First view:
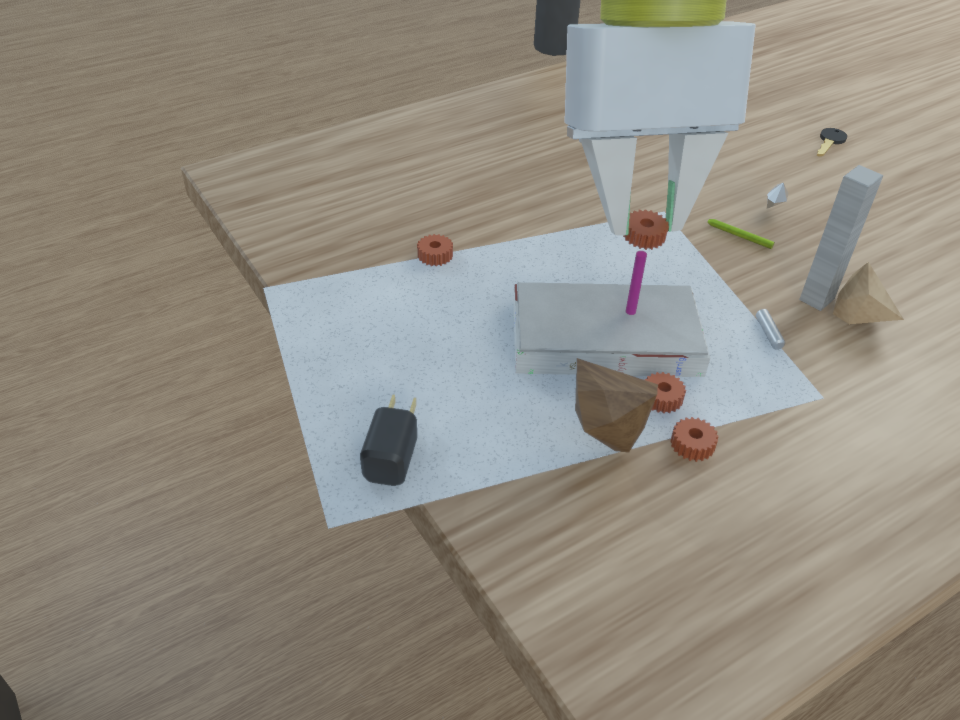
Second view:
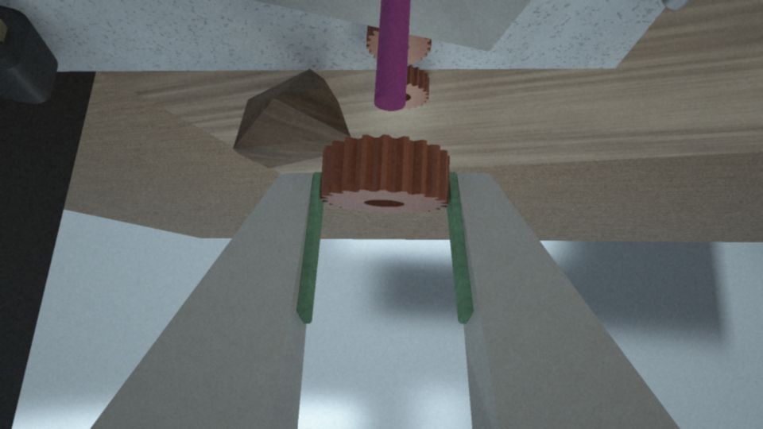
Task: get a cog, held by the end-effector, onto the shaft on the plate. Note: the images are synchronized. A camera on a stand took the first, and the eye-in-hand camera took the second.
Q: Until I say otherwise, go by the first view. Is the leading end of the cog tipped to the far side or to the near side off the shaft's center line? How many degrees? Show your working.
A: If it were straight, the cog would be seen about 55° from end-on
It's seen about 52° from end-on
Its back end leans 55 - 52 = 3° to the near side, so its leading end points to the far side
Answer: far side, 3 degrees
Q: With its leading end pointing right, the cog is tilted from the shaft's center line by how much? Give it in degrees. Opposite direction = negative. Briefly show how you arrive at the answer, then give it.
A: Leading end at [644, 235]
10 mm back along its center line: [647, 222]
If it were straight, that would be at [646, 222]
The difference has a component of 0.7 px right
At about 1.71 px/mm, that's 0.7 / 1.71 = 0.4 mm
Its back end leans asin(0.4 / 10) = 2° that way, so its leading end points left
Answer: -2
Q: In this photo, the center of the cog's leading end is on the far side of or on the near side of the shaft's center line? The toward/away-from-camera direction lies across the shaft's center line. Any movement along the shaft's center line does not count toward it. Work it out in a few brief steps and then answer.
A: The first view: leading end at [644, 235], shaft at [641, 253]
The second view: leading end at [386, 156], shaft at [389, 103]
Let g be the gap along the axis, d the offset away from the first view's camera, and s the offset to the right in the first view
s ≈ -0.5 mm
In the first view it looks 10.7 mm out along the axis: 0.81 g + 0.59 d = 10.7
In the second view it looks 10.5 mm out along the axis: 0.88 g - 0.42 d + 0.21 s = 10.5
Solving: g = 12.5 mm, d = 1.0 mm
Answer: far side
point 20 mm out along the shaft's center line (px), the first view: [646, 226]
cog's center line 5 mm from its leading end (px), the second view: [385, 180]
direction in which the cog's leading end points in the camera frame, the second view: [0.05, -0.99, 0.15]
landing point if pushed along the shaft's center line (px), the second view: [389, 101]
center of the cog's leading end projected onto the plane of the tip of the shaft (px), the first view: [640, 252]
